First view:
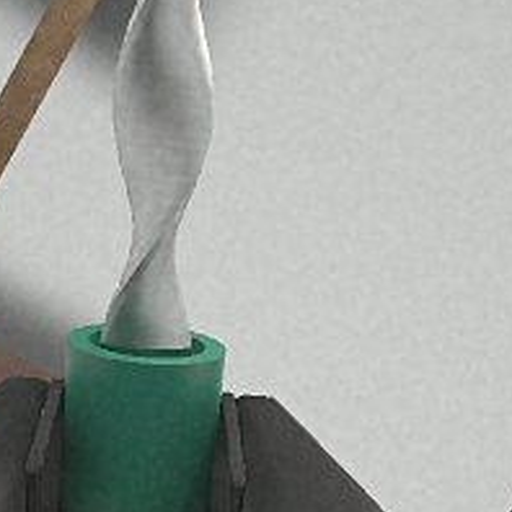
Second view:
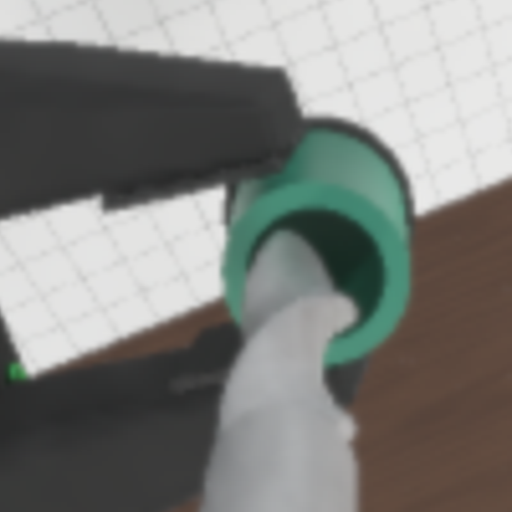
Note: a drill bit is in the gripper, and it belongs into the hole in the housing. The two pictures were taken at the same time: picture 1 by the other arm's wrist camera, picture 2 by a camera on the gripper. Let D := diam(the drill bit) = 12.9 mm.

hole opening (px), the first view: [147, 342]
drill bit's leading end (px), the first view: [146, 343]
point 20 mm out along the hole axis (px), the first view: [158, 196]
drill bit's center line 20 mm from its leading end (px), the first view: [157, 195]
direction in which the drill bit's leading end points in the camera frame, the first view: [-0.11, 0.94, 0.33]
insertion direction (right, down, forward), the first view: [-0.11, 0.94, 0.33]
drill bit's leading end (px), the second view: [302, 279]
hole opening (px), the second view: [316, 276]
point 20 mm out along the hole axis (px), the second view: [312, 335]
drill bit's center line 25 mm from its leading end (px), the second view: [294, 355]
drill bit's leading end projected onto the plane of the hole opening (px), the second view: [302, 278]
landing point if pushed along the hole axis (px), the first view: [146, 344]

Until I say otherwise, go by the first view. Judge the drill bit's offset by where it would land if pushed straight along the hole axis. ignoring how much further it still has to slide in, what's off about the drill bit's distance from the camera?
it's too close
